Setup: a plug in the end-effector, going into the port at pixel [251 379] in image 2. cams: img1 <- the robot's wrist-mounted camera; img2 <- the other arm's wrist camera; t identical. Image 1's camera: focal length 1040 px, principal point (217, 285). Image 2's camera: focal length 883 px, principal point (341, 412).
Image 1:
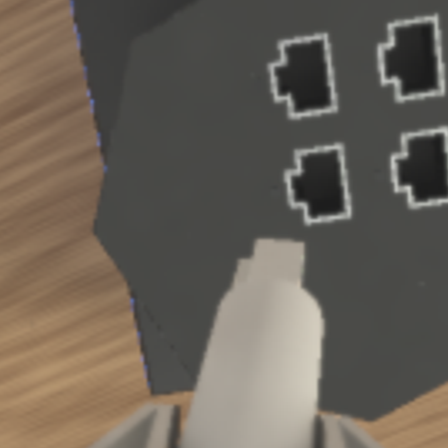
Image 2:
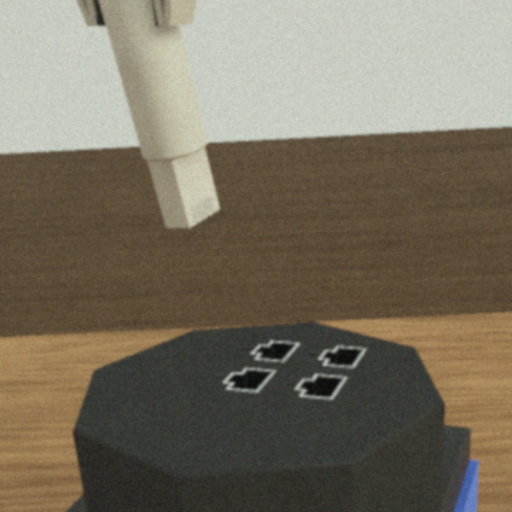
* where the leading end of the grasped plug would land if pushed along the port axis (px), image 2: (209, 382)
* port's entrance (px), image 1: (323, 184)

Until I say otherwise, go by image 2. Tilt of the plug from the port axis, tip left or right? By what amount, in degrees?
right, 9°

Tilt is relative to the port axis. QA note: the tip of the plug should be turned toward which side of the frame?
Left
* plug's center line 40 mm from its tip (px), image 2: (143, 27)
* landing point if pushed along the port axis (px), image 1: (273, 212)
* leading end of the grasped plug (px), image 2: (193, 219)

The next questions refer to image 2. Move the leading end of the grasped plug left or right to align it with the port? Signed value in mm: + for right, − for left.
+10

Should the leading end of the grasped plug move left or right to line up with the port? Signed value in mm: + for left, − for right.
-10
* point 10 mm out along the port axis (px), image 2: (248, 341)

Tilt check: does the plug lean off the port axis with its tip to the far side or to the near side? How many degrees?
far side, 3°

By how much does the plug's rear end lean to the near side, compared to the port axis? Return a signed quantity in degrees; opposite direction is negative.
+3

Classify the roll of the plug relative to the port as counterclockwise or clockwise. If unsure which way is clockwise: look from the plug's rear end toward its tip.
clockwise
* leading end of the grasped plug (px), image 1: (278, 277)
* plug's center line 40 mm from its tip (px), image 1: (250, 432)
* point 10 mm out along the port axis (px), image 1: (327, 196)

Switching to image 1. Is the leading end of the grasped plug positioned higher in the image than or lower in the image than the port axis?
lower

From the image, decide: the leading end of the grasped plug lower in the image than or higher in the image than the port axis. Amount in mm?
lower, 5 mm
